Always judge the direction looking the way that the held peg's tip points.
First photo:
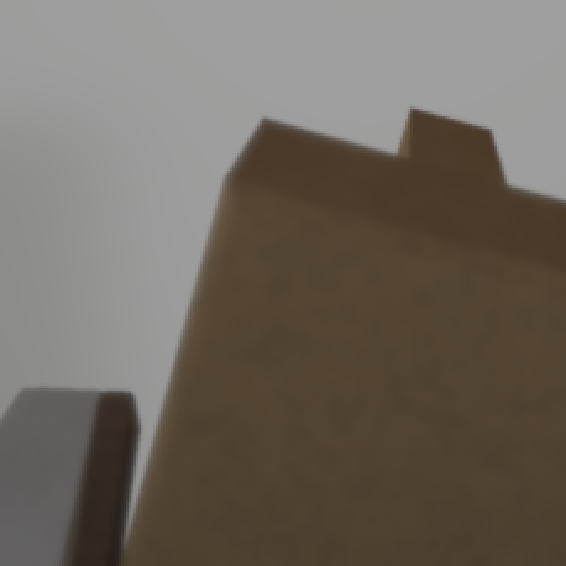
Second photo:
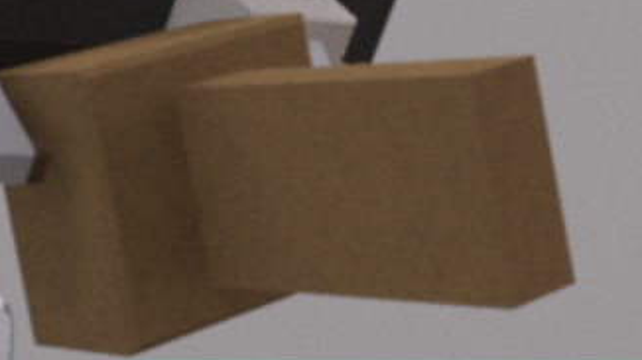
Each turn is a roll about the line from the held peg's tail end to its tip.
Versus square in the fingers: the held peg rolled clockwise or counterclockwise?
Clockwise
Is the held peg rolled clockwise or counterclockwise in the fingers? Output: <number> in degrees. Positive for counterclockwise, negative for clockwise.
-16
